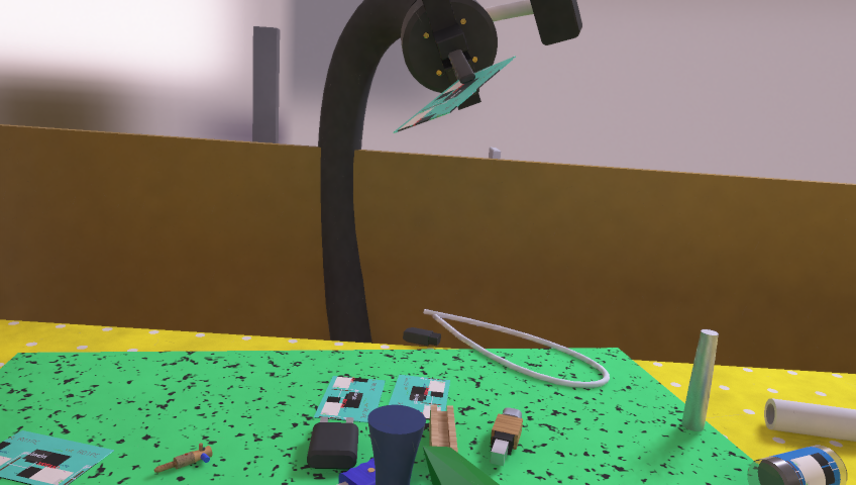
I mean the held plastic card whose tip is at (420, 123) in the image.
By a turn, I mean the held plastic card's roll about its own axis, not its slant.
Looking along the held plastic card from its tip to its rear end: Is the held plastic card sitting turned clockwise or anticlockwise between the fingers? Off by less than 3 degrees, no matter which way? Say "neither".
anticlockwise
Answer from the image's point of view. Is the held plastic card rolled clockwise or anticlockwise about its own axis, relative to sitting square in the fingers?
anticlockwise
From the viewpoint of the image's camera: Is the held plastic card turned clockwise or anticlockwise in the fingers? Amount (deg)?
anticlockwise, 12 degrees
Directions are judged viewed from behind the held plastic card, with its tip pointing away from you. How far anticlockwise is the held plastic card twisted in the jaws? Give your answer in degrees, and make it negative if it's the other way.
-12
